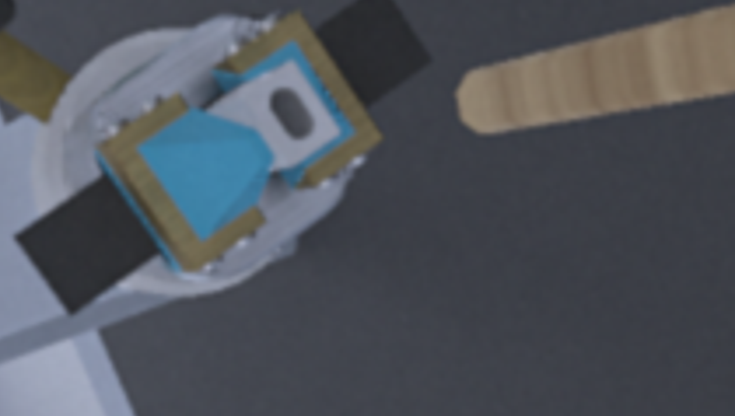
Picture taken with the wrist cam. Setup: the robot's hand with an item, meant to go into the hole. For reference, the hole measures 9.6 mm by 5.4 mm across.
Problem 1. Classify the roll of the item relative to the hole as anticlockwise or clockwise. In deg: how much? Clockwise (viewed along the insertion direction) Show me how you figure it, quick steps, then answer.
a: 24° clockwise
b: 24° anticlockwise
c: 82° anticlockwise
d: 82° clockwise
Across its leading end, its midline runs from (463, 85) to (470, 123)
Matched to the hole, that would run from (457, 88) to (477, 120)
So it's rolled about 24° clockwise
Final answer: a
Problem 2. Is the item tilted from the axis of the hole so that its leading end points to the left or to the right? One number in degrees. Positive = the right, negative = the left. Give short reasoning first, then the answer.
Leading end at (467, 104)
50 mm back along its center line: (676, 60)
If it were straight, that would be at (633, 60)
The difference has a component of 44.1 px to the right
At about 9.21 px/mm, that's 44.1 / 9.21 = 4.8 mm
Its tail end leans asin(4.8 / 50) = 6° that way, so its leading end points to the left
Final answer: -6
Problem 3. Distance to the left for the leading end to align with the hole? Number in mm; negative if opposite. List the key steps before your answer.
Leading end at (467, 104), hole at (291, 113)
Gap along the axis ≈ 67.0 mm
Pushed straight in, it lands at (335, 139)
Its miss has a component of 43.4 px to the right
Scale that way ≈ 5.84 px/mm
Offset = 43.4 / 5.84 = 7.4 mm
Final answer: 7.4
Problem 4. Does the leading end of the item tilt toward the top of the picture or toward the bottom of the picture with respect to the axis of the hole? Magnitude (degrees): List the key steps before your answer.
Leading end at (467, 104)
50 mm back along its center line: (676, 60)
If it were straight, that would be at (633, 60)
The difference has a component of 1.4 px toward the top of the picture
At about 10.04 px/mm, that's 1.4 / 10.04 = 0.1 mm
Its tail end leans asin(0.1 / 50) = 0° that way
Final answer: 0°
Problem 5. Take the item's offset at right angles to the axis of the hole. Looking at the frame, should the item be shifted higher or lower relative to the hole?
Higher
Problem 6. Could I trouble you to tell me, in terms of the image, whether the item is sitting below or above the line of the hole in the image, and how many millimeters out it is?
Below, 4.2 mm
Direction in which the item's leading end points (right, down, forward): [-0.36, 0.00, 0.93]
